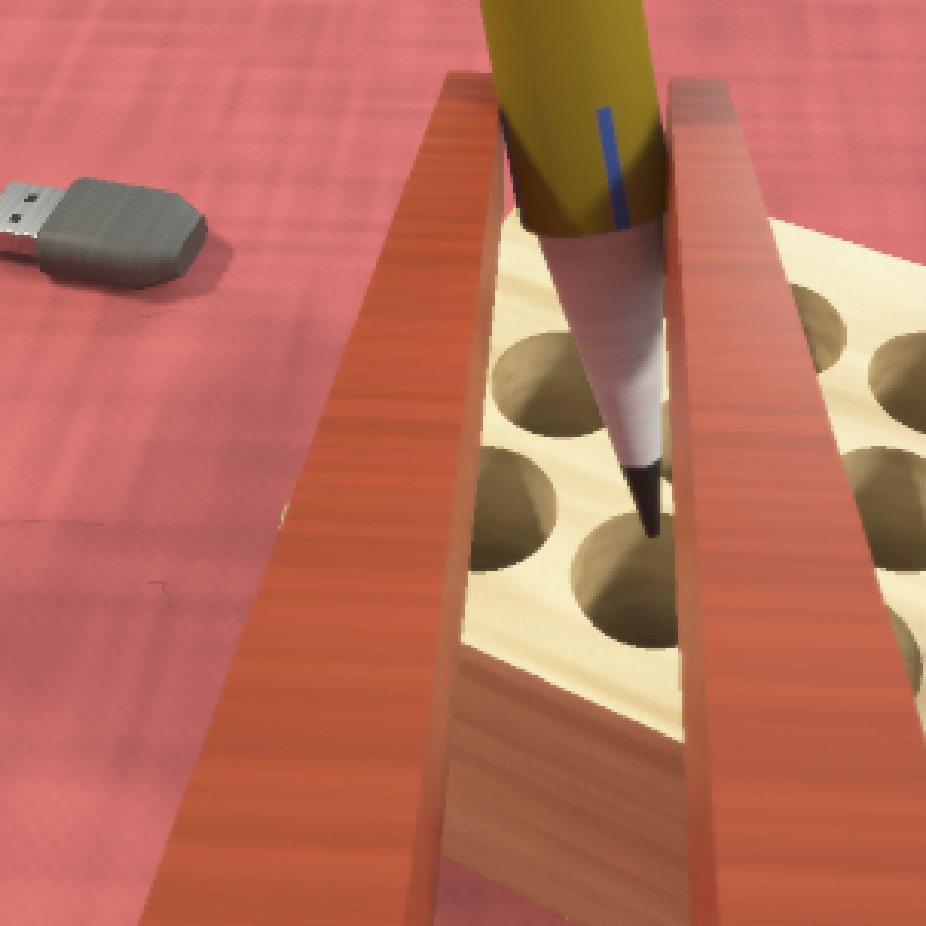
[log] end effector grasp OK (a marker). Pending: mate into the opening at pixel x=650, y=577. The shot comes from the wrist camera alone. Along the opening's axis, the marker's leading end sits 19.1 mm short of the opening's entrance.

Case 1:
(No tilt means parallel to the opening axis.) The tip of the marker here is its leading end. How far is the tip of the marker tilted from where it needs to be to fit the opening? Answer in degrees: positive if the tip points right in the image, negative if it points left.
+13°
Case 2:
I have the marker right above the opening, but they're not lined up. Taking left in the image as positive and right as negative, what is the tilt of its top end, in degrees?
13°
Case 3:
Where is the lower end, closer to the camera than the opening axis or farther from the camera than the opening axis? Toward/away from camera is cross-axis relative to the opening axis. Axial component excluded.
closer
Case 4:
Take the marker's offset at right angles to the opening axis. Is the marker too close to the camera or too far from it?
Too close
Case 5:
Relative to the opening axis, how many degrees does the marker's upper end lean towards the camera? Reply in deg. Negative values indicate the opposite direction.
-22
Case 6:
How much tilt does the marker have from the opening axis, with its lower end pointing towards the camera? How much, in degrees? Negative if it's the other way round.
22
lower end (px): (653, 533)
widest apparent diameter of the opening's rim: 162 px
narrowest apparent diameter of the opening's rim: 136 px
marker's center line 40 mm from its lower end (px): (577, 97)
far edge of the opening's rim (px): (655, 511)
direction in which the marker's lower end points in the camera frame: [0.17, 0.96, 0.21]
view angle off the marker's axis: 61°
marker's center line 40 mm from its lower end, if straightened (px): (679, 185)
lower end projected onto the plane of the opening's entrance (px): (643, 660)
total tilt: 26°
